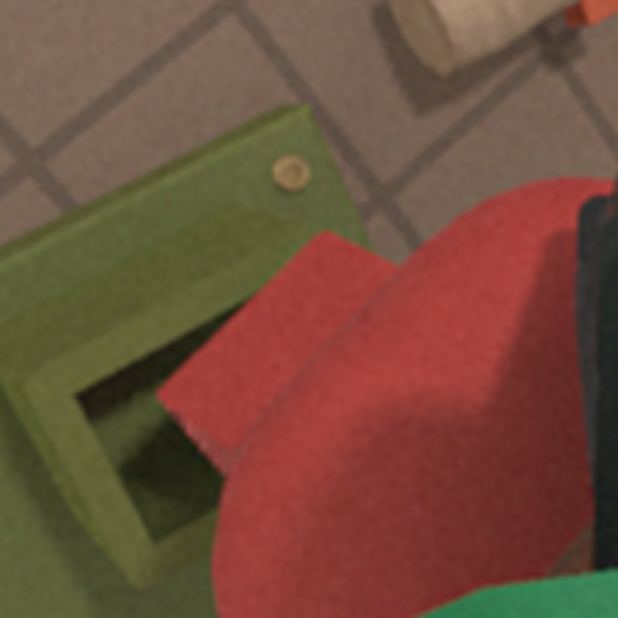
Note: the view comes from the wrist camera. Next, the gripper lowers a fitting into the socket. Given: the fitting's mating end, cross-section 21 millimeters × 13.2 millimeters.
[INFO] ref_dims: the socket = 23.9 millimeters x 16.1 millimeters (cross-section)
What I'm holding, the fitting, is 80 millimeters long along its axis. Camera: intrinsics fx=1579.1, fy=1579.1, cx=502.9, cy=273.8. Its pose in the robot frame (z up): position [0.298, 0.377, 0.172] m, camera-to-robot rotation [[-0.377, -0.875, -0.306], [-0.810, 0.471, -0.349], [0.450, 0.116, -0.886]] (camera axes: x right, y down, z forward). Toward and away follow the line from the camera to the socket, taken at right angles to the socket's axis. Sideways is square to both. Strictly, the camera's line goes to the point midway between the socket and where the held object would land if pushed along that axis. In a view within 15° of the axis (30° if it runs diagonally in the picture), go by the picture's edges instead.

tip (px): (274,355)
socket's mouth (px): (231,404)
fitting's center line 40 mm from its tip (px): (575,542)
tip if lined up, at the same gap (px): (240,410)
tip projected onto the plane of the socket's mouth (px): (264,350)
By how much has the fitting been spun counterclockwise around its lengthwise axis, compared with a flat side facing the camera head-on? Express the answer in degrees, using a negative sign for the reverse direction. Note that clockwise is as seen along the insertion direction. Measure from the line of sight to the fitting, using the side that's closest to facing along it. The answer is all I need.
-16
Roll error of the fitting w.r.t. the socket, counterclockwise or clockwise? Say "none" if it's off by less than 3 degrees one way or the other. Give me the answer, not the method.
counterclockwise
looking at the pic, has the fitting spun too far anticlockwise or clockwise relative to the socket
anticlockwise
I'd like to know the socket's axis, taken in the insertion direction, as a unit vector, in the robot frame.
[0.00, 0.00, -1.00]
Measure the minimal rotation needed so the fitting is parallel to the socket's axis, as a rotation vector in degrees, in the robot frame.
[-8, 18, 0]
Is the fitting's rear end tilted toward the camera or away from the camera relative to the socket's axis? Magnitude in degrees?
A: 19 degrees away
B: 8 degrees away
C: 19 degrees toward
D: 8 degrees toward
A
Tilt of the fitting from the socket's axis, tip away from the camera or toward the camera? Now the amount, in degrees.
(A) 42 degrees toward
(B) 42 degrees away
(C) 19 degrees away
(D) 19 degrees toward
D
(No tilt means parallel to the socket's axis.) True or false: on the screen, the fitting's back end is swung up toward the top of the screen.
False
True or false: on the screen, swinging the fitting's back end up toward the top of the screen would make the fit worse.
False
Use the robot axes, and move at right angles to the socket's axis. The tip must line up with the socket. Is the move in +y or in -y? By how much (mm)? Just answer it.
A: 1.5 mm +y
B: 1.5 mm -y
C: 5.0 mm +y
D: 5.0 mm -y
C
